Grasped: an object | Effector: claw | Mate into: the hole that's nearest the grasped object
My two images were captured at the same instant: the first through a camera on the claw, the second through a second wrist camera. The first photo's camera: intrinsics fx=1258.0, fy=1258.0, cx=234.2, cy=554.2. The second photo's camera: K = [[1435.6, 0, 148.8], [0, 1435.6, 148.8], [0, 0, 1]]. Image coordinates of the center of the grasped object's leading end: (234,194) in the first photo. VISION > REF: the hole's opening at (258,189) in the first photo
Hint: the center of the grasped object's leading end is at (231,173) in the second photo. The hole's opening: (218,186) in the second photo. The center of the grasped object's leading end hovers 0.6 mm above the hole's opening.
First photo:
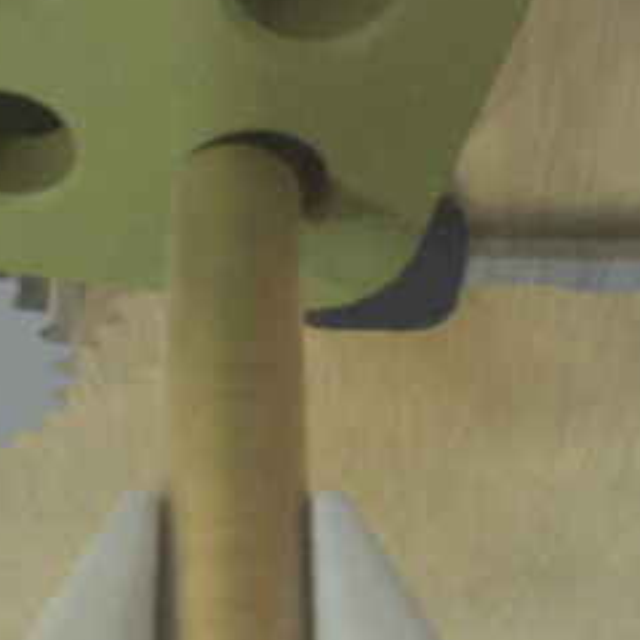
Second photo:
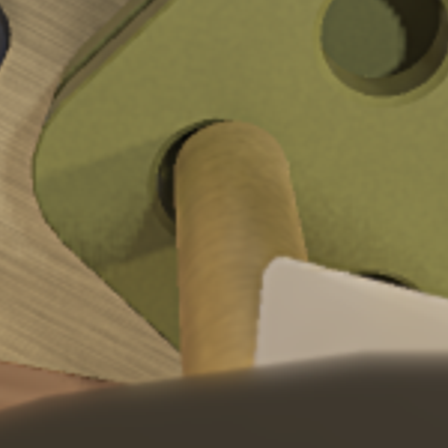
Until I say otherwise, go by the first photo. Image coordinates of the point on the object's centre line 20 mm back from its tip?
(234,385)
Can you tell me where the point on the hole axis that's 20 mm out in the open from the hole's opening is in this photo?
(250,391)
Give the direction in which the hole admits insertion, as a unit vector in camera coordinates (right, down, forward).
[0.04, -0.90, 0.43]
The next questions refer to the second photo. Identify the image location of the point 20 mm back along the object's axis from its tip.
(243,275)
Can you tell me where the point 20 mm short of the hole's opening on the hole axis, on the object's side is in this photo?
(219,272)
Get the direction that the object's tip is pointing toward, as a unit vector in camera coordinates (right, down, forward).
[0.00, -0.41, 0.91]
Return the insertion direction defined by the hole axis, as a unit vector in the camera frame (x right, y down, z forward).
[0.04, -0.33, 0.94]
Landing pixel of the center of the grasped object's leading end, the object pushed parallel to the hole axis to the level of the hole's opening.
(231,171)
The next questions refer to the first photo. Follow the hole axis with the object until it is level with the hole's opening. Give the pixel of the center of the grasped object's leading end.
(234,188)
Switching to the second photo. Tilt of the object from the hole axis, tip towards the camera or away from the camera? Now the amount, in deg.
4.6° towards
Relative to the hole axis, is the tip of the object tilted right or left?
left
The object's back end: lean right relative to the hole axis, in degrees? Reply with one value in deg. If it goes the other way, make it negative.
2.4
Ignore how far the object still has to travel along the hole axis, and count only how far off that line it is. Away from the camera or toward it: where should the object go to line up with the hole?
Away from it
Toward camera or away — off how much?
1.5 mm toward the camera.
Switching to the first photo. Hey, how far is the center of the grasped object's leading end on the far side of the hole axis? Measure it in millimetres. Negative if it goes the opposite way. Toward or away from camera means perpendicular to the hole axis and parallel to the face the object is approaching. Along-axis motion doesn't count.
0.0
